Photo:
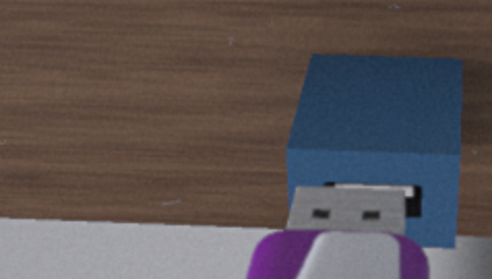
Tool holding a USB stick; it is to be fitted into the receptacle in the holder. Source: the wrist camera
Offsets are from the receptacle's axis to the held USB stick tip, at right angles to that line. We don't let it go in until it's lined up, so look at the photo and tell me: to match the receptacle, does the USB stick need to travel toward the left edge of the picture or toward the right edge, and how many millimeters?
Toward the right edge, 2 mm
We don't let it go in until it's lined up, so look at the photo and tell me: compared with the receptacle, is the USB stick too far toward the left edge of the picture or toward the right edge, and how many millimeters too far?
Toward the left edge, 2 mm
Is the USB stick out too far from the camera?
No
